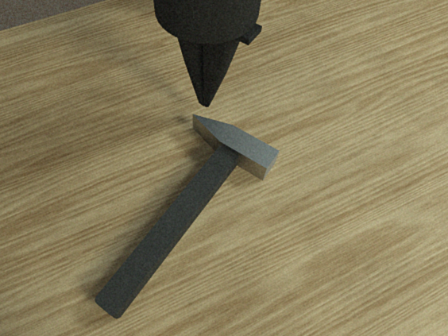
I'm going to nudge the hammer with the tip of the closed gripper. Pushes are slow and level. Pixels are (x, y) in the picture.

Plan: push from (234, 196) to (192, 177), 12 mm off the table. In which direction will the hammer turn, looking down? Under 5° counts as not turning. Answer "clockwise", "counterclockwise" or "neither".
clockwise
